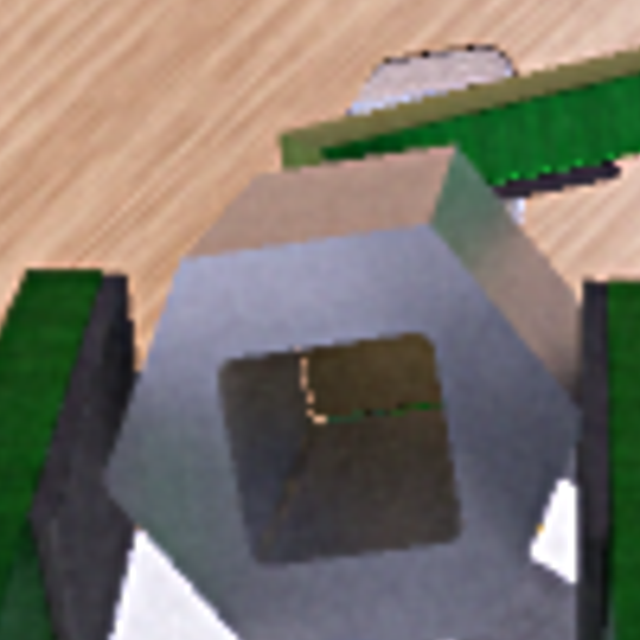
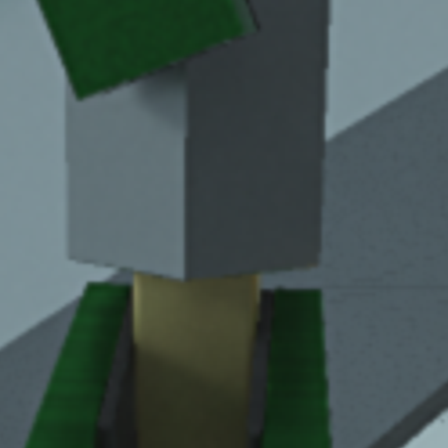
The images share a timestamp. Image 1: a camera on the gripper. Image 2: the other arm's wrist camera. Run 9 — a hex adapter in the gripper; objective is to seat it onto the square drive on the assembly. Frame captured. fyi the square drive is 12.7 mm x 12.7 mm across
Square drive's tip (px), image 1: (382, 326)
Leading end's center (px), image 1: (383, 328)
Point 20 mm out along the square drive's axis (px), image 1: (360, 397)
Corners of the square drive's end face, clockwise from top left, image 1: (284, 255), (454, 230), (480, 396), (313, 419)
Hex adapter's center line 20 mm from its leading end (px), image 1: (358, 399)
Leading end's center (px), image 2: (199, 247)
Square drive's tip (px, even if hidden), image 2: (200, 249)
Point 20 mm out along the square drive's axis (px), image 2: (203, 61)
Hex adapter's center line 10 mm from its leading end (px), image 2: (201, 153)
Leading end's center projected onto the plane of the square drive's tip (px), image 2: (199, 249)
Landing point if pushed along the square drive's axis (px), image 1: (384, 327)
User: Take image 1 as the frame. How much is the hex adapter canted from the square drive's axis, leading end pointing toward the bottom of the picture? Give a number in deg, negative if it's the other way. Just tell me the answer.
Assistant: 0
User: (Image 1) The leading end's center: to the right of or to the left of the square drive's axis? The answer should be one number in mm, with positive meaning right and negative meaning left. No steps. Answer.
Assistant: 0
